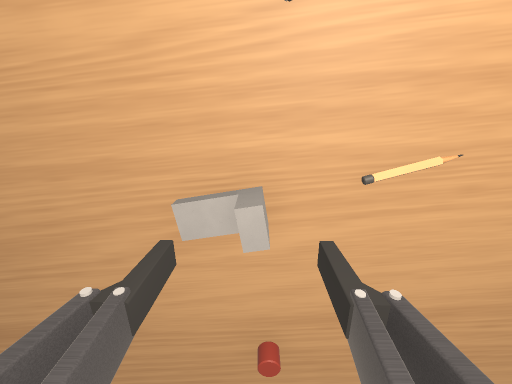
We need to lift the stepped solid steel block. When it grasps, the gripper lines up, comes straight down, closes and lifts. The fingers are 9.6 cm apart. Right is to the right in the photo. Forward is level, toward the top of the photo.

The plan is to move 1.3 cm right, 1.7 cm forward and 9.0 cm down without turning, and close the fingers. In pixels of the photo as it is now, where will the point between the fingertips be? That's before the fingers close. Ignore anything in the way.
[264, 189]

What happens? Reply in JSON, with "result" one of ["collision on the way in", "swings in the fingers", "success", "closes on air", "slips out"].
{"result": "success"}

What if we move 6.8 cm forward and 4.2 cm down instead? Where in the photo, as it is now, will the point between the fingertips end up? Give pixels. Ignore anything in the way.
[248, 142]

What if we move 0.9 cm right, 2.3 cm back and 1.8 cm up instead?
[259, 301]

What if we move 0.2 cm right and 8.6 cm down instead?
[253, 205]

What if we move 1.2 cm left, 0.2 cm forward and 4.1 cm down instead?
[235, 223]

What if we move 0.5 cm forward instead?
[245, 246]

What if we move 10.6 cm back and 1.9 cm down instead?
[249, 343]

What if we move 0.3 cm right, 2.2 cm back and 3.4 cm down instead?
[252, 252]

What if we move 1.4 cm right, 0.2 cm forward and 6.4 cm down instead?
[264, 212]
